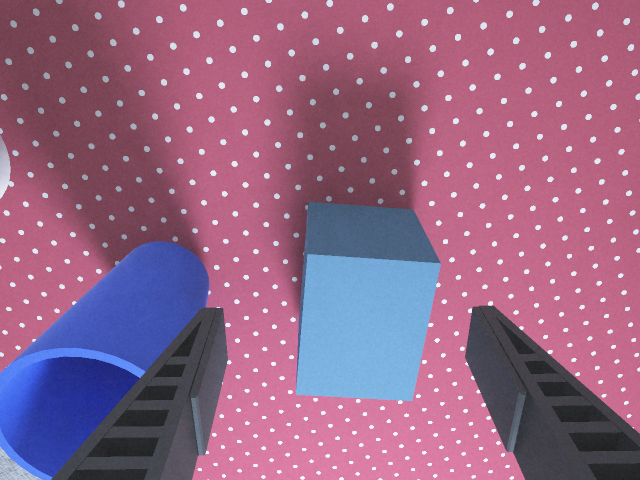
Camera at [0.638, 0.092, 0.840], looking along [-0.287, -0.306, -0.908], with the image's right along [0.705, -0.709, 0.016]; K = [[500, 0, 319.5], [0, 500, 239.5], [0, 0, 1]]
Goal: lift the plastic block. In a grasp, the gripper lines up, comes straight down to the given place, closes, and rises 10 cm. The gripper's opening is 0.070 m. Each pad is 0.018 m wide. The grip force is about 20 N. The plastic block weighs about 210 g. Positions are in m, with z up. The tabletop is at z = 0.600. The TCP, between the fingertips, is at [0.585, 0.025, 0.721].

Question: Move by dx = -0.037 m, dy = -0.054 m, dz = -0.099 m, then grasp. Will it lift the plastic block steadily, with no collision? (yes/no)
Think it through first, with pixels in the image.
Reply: Open fingertips: [287, 324] and [421, 323]
Their height above the table: 0.021 m
Way in: clear.
The fingers overlap it by 0.039 m from their tips.
Width at the pads: 0.055 m
Once gripped, the pads press on it head-on.
Weight: about 210 g
Center of mass: [357, 297], 0.022 m horizontally from the middle of where it's gripped
The pads can hold that.
Answer: yes

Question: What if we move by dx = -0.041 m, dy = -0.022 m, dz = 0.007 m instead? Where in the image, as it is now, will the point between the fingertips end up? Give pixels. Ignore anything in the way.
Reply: [304, 464]

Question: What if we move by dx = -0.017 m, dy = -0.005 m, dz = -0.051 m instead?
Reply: [316, 291]

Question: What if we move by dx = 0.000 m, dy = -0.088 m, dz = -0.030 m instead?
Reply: [496, 417]

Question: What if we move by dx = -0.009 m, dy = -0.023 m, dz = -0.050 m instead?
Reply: [363, 305]

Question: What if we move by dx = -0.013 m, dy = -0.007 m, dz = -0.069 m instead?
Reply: [325, 265]

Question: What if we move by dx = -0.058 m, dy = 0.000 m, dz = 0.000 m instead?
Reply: [217, 440]

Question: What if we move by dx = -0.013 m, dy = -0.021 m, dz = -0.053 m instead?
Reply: [352, 305]

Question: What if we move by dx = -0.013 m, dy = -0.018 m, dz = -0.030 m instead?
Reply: [350, 334]
